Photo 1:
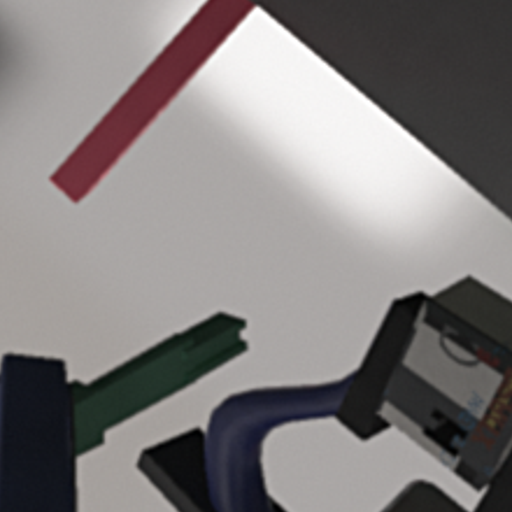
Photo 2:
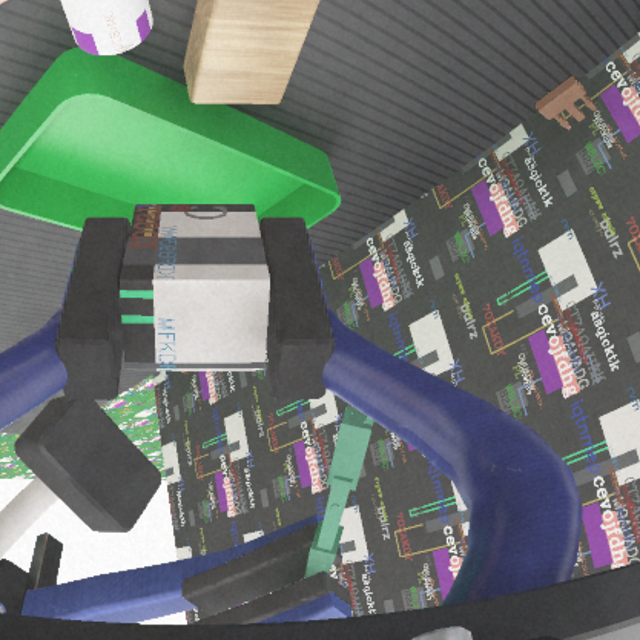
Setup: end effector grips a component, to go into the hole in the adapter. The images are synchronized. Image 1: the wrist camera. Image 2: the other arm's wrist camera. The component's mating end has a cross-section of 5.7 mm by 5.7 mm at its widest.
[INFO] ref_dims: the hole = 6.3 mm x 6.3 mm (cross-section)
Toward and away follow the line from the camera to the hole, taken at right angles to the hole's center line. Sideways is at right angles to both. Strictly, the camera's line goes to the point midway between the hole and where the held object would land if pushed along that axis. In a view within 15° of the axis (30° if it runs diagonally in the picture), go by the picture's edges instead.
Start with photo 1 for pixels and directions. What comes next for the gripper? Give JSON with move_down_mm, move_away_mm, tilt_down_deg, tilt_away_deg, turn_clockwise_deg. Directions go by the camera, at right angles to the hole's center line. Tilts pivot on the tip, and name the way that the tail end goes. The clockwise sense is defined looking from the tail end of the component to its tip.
{"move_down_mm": 30.9, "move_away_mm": -8.5, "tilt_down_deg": -2, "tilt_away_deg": 0, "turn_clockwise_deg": 22}
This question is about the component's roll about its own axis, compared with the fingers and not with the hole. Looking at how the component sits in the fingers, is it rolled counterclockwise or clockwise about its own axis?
Counterclockwise
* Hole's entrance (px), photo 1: x=444, y=432
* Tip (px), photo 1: x=235, y=329
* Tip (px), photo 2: x=358, y=417
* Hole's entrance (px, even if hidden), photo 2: x=182, y=349
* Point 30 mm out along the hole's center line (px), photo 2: x=184, y=482
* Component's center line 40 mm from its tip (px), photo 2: x=323, y=551
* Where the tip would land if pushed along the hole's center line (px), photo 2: x=374, y=325
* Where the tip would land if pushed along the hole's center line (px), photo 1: x=304, y=296
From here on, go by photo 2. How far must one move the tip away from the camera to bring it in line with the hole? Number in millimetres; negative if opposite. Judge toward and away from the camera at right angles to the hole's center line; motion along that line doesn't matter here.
-10.7
